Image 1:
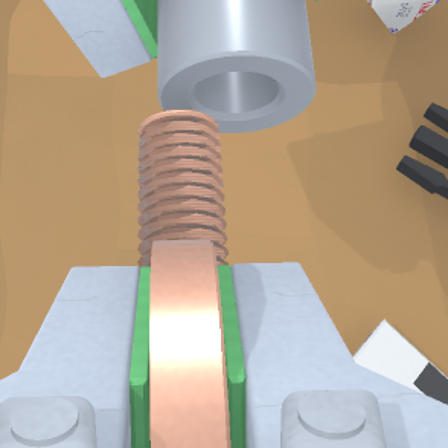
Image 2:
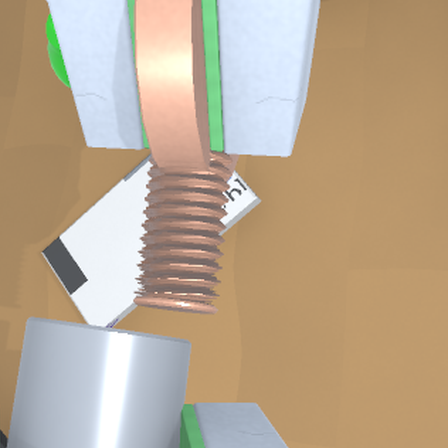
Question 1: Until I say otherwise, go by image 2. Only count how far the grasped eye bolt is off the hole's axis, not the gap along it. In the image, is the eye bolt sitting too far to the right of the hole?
Yes

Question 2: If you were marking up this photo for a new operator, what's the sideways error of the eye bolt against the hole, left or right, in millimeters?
Right, 7.2 mm

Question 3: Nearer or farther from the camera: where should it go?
farther

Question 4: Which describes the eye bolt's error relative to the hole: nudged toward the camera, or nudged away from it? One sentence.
It's nudged toward the camera.
